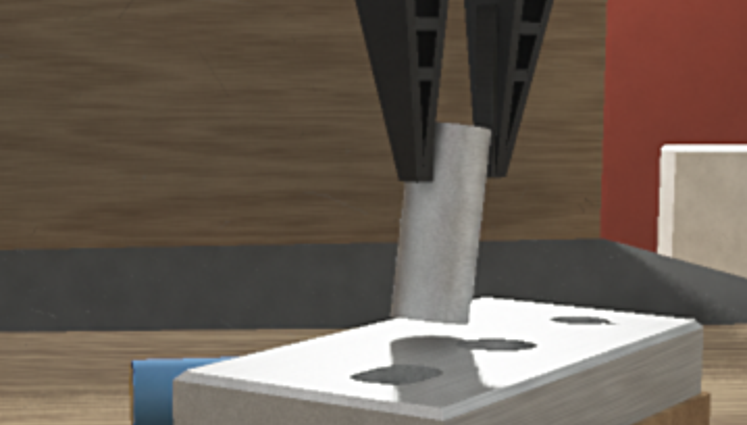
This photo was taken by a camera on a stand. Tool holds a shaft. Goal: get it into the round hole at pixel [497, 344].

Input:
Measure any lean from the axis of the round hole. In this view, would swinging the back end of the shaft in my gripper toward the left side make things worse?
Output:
No
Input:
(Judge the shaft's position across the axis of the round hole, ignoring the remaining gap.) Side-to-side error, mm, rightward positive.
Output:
-15.1 mm
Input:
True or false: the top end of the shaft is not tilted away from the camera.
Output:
False
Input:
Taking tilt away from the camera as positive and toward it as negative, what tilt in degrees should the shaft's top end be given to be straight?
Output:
-6°
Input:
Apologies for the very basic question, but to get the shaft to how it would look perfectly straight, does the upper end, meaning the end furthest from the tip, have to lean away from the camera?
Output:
No
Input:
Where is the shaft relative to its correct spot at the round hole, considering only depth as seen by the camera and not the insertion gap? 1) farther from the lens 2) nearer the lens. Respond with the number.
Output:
1
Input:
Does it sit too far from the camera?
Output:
Yes.
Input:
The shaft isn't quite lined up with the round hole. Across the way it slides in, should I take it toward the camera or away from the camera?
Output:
toward
